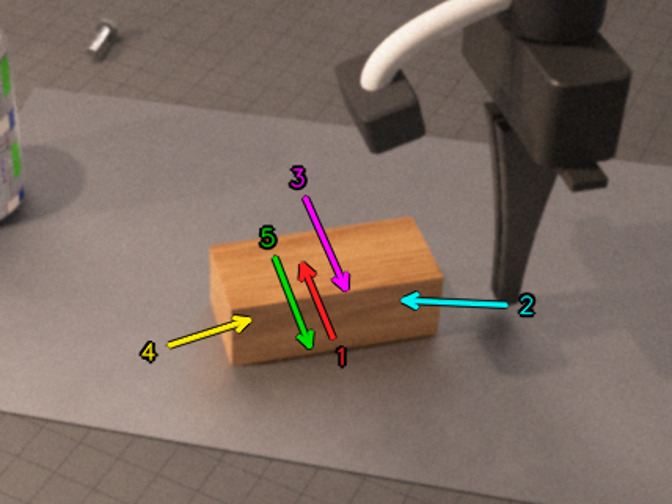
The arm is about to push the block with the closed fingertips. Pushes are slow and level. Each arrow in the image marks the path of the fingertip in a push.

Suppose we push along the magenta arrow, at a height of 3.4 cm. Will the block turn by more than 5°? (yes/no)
yes
